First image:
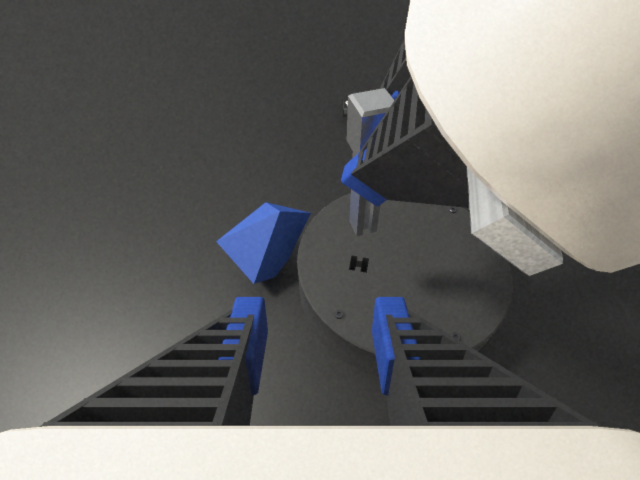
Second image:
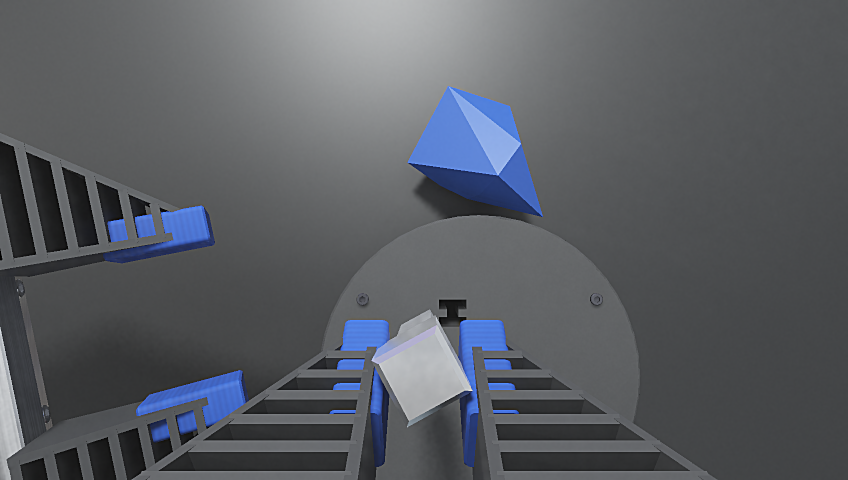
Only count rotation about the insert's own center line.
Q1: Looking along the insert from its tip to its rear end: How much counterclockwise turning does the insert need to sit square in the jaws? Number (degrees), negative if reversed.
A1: 28.4
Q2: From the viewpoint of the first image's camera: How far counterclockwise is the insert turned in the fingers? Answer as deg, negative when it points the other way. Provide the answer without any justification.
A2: 28.4
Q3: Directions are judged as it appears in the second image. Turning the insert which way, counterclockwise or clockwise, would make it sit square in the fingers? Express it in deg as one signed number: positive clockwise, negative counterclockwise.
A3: 28.4
